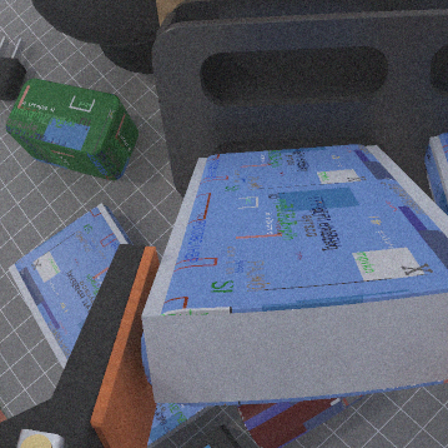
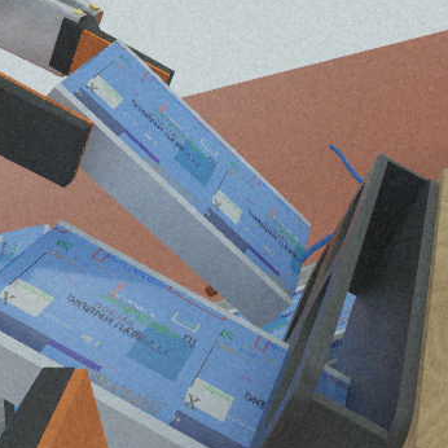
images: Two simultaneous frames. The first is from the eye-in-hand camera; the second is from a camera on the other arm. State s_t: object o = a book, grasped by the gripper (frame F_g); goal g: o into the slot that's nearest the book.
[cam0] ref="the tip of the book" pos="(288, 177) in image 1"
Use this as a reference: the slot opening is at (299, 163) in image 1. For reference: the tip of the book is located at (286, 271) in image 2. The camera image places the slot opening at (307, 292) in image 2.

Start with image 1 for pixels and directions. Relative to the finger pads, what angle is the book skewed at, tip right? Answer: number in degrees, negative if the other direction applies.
-6
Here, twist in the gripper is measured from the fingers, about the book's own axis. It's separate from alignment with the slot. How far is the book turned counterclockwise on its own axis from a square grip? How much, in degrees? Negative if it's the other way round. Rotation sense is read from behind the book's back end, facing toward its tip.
1
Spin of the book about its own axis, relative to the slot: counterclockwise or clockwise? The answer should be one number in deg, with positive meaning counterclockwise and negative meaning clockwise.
0
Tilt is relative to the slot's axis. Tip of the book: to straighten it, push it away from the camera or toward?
Toward
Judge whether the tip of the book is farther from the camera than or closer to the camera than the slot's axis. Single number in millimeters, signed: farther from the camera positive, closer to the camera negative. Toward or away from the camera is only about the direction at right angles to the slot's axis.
-1.8
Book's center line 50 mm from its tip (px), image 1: (300, 227)
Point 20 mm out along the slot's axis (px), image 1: (298, 198)
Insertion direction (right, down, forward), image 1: [0.09, -0.45, 0.89]
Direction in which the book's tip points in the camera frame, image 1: [0.01, -0.09, 1.00]
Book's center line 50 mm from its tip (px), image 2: (196, 186)
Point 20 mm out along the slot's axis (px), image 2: (262, 268)
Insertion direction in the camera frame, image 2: [0.88, 0.47, -0.06]
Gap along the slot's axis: 11.0 mm
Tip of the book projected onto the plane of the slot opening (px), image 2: (311, 284)
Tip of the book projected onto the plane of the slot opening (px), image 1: (289, 158)
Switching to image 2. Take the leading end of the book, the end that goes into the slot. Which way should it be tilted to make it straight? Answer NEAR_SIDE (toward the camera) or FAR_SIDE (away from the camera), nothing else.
NEAR_SIDE
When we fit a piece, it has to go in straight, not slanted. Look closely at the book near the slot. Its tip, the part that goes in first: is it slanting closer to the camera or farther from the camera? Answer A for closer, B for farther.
B
